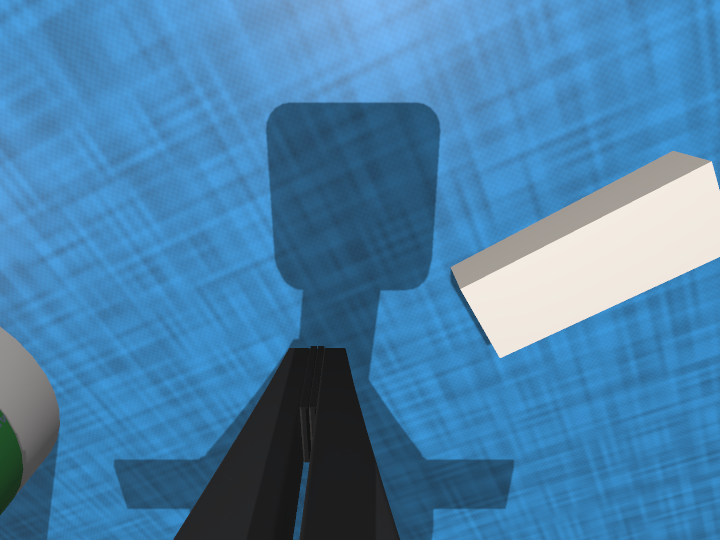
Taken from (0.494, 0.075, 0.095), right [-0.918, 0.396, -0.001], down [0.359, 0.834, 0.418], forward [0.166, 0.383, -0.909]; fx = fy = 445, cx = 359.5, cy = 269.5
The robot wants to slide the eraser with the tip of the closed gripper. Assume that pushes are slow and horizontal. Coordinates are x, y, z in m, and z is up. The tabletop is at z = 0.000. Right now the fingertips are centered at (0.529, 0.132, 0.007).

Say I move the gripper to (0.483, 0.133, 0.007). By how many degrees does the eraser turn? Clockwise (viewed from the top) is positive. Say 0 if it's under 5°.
0

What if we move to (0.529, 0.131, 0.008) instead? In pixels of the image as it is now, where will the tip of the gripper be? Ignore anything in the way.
(318, 368)
